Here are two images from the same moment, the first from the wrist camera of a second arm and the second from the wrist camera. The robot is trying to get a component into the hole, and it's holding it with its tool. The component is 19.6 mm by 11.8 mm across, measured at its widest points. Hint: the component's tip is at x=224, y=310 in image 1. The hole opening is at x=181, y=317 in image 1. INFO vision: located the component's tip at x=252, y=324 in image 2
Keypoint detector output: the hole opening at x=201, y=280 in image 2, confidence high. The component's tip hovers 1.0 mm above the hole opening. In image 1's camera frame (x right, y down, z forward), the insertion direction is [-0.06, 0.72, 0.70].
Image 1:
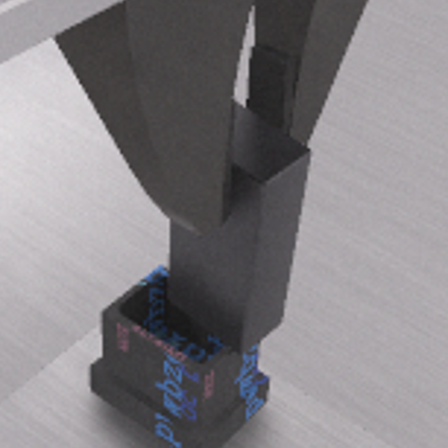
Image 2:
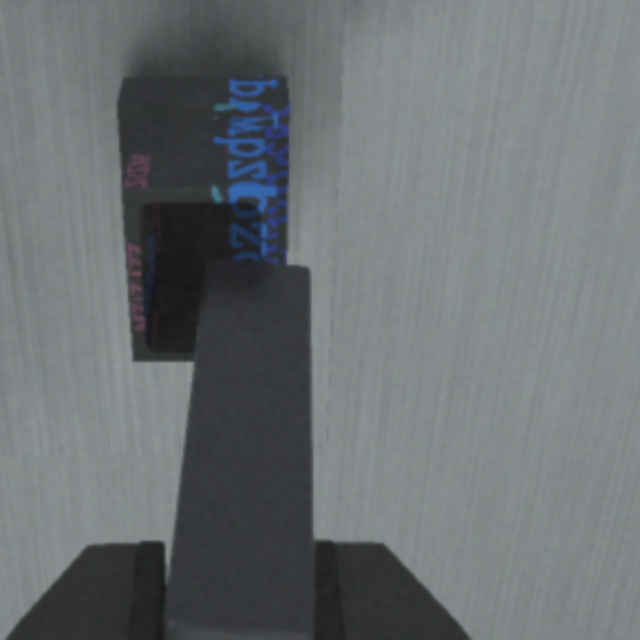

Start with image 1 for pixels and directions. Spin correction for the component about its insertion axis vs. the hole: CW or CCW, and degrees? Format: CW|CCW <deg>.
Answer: CCW 4.1
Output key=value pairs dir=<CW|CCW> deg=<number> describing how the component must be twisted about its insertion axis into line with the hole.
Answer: dir=CCW deg=4.1
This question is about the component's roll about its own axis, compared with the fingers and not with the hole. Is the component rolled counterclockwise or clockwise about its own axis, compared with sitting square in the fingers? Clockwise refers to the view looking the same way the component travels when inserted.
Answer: Clockwise
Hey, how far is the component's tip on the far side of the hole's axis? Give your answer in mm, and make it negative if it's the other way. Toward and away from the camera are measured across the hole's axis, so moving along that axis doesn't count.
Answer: 1
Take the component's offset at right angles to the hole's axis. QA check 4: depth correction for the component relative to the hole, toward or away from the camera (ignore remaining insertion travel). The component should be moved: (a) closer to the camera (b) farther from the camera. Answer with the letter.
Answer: a
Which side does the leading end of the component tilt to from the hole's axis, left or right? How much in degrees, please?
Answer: 1.1° left
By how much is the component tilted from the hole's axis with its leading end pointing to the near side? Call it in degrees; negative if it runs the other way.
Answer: -4.4
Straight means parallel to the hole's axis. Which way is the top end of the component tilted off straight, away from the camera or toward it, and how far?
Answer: Toward the camera, 4.4 degrees
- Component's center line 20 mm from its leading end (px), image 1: x=232, y=237
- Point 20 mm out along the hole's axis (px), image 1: x=183, y=238
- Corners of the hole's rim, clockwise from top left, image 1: x=113, y=309, x=161, y=271, x=249, y=324, x=202, y=366
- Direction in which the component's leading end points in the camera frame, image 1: [-0.07, 0.66, 0.75]
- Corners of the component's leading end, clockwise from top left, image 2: x=206, y=255, x=311, y=264, x=295, y=388, x=198, y=380
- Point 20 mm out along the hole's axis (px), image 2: x=194, y=407
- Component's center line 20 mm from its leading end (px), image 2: x=244, y=465
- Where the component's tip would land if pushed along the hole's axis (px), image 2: x=252, y=319
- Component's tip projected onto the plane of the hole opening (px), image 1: x=224, y=314
